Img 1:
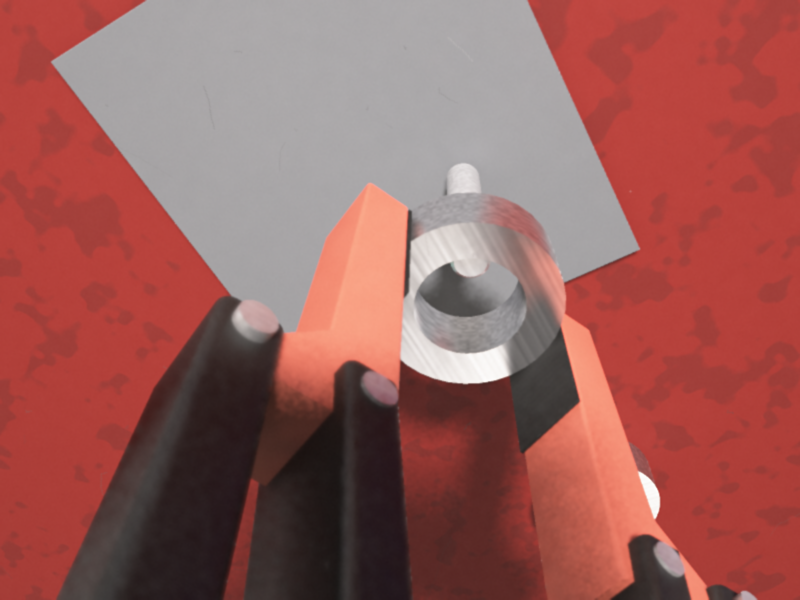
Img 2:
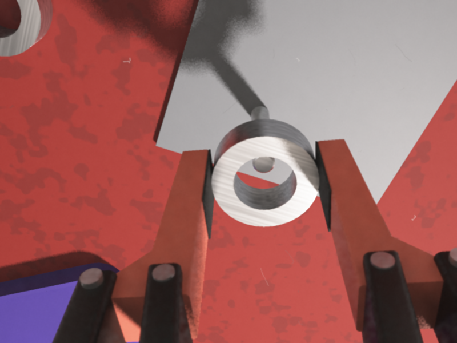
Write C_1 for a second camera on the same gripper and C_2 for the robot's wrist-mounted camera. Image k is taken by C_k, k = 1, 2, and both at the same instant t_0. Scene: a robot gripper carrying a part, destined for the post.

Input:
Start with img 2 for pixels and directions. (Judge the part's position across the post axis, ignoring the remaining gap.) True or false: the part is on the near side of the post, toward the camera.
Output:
True
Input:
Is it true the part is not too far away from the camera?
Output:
Yes
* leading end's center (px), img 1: (466, 273)
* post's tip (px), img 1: (470, 262)
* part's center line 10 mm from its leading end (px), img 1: (469, 302)
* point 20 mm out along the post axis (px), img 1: (476, 323)
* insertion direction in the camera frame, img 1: [0.03, -0.53, 0.85]
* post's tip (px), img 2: (263, 164)
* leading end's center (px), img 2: (263, 164)
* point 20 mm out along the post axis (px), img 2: (266, 200)
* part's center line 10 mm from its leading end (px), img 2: (264, 181)
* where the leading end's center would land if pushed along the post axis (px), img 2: (263, 160)
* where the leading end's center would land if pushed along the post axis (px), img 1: (466, 267)
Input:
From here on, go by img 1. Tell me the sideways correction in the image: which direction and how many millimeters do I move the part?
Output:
Right, 0.9 mm
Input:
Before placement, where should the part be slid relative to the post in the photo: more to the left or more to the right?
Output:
It should be slid more to the right.
